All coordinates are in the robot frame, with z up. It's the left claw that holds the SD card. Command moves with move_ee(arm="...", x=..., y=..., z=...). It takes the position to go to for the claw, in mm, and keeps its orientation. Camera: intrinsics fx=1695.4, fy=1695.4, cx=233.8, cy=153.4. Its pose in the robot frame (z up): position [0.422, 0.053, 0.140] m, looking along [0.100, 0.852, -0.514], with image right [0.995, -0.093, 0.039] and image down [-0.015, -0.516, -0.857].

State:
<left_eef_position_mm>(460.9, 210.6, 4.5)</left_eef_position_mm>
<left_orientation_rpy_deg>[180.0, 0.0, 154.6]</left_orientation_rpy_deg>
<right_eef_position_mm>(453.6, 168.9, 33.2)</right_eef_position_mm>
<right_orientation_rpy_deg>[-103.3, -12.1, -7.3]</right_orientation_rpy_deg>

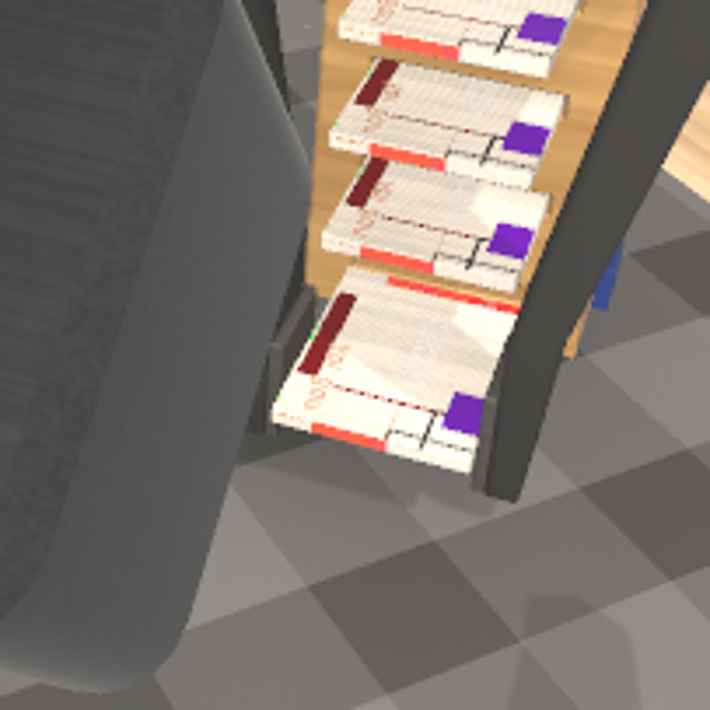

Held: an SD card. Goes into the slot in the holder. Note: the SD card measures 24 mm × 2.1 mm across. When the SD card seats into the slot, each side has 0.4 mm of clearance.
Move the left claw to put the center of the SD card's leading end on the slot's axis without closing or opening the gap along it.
move_ee(arm="left", x=460.9, y=210.6, z=4.6)
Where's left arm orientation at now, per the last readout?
[180.0, 0.0, 154.6]
